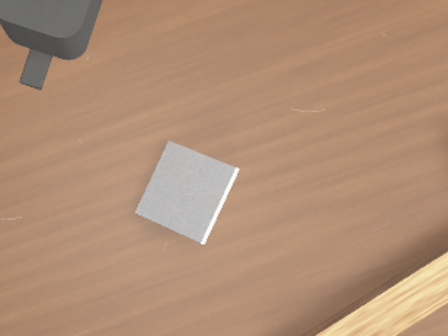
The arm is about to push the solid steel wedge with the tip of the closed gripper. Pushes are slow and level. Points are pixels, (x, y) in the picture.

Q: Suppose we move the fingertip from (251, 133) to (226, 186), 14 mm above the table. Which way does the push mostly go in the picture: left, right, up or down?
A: down

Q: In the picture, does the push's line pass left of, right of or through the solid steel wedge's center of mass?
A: Right of it

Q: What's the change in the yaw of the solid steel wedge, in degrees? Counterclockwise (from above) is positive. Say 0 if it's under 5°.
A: -15
